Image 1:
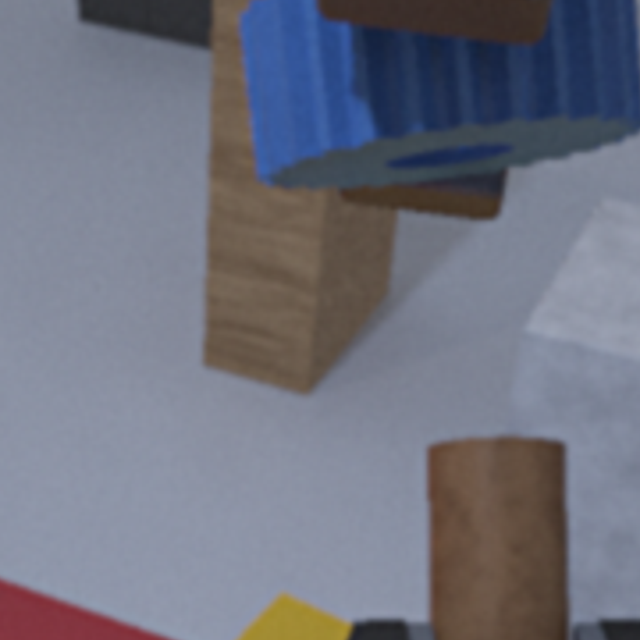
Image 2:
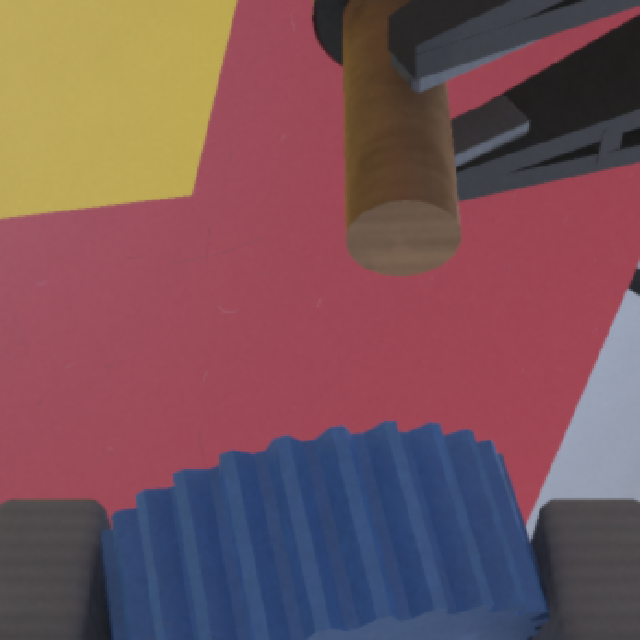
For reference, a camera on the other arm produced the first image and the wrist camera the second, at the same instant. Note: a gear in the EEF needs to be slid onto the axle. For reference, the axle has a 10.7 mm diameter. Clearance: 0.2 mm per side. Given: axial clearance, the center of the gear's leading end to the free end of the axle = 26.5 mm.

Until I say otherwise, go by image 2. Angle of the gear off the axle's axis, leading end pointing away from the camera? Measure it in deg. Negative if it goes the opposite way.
-6
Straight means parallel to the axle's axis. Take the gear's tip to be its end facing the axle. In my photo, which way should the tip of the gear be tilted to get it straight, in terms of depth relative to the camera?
Away from the camera
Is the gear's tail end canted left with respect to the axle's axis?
No
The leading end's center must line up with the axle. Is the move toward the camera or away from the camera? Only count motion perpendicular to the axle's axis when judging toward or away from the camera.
Toward
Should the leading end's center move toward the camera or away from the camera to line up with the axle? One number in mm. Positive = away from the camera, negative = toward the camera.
-2.6
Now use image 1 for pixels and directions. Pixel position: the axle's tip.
(496, 447)
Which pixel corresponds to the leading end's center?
(448, 156)
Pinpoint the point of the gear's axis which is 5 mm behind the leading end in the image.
(442, 97)
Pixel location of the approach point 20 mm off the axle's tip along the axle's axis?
(492, 196)
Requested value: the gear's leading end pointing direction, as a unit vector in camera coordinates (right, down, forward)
[0.12, 0.99, 0.12]
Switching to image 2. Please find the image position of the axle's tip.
(403, 240)
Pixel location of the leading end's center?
(305, 514)
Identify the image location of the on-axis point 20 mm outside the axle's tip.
(413, 426)
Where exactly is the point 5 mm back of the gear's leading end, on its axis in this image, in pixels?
(318, 573)
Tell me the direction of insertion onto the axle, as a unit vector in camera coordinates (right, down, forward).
[0.00, -0.84, 0.55]
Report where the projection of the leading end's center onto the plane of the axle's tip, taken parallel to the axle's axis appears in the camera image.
(308, 260)
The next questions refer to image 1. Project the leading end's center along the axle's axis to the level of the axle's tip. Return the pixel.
(452, 462)
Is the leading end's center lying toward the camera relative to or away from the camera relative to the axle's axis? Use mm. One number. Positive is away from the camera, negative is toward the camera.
8.7
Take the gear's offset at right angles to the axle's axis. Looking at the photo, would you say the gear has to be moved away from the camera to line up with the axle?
No
